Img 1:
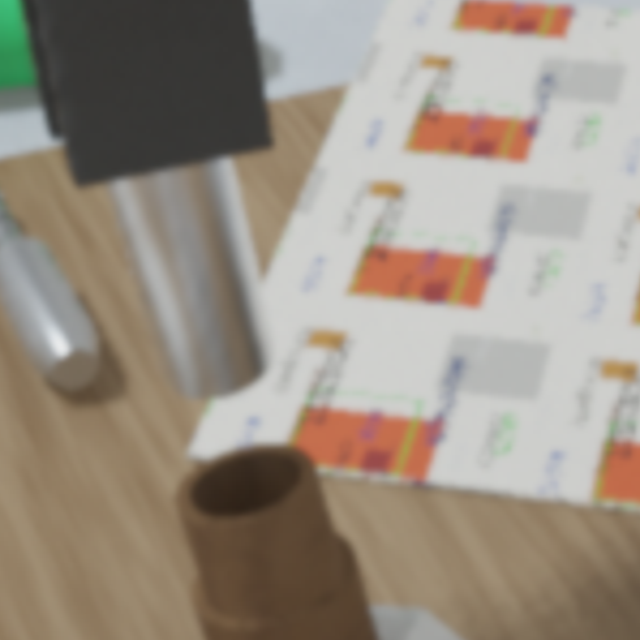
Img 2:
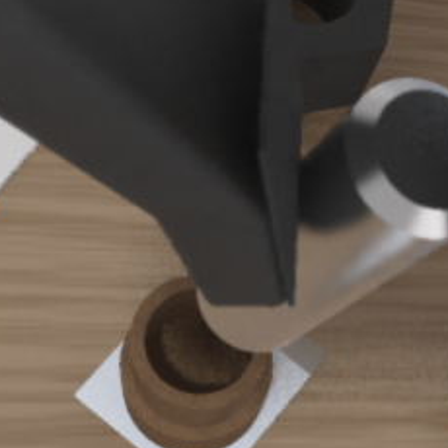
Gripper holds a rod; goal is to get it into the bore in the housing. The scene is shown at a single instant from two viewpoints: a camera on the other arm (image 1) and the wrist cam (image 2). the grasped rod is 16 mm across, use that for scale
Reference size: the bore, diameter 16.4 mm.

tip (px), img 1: (220, 368)
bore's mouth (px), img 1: (245, 483)
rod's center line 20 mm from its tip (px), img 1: (190, 257)
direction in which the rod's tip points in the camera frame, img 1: [0.17, 0.66, 0.73]
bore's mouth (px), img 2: (199, 340)
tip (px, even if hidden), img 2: (251, 296)
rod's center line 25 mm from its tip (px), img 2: (319, 240)
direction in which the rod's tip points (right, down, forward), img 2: [-0.39, 0.24, 0.89]
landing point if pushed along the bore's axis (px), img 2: (240, 337)
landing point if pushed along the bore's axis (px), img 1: (260, 502)
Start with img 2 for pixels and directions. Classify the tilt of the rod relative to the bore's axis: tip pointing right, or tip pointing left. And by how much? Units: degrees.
14 degrees left
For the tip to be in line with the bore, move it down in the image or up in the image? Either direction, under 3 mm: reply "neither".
neither
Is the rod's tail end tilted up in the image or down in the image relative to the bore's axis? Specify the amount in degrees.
0 degrees
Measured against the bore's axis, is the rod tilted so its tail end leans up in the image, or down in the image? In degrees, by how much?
0 degrees
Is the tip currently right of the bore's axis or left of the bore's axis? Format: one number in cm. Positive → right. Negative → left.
0.61
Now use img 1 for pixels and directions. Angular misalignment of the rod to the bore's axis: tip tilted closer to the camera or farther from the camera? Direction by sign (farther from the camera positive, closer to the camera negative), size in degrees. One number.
14
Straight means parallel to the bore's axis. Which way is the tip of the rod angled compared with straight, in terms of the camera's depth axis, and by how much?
Away from the camera, 14°
